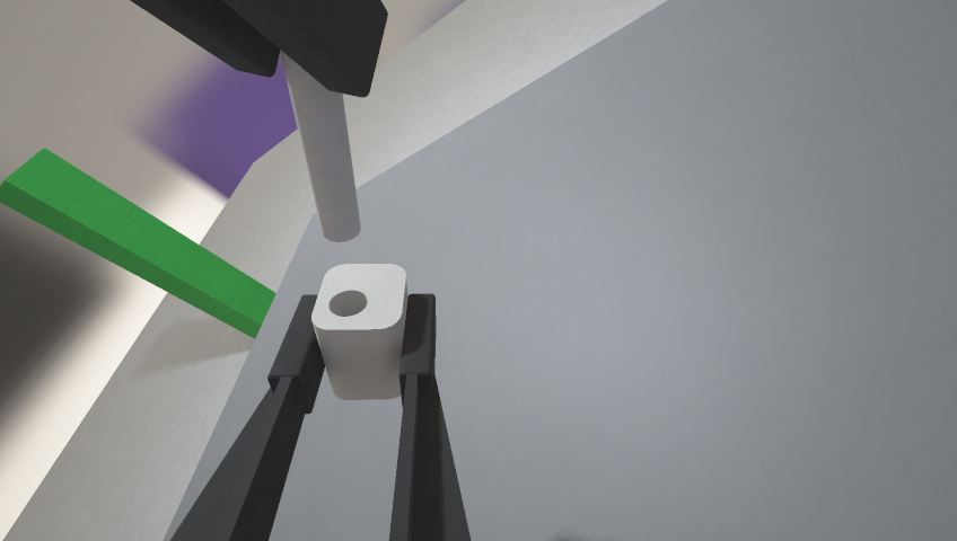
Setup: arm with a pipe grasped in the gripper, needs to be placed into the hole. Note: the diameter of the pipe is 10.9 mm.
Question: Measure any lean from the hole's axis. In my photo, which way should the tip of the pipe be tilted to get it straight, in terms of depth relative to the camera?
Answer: Toward the camera

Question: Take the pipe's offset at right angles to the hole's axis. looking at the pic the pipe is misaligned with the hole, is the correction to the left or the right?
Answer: to the left

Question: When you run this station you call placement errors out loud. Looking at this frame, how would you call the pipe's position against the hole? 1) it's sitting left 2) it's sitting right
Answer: 2

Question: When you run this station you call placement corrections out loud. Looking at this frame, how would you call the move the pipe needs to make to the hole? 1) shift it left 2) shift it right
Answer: 1

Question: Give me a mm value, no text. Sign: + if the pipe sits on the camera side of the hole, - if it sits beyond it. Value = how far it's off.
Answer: -3

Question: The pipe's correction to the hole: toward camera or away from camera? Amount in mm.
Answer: Toward camera, 3 mm.
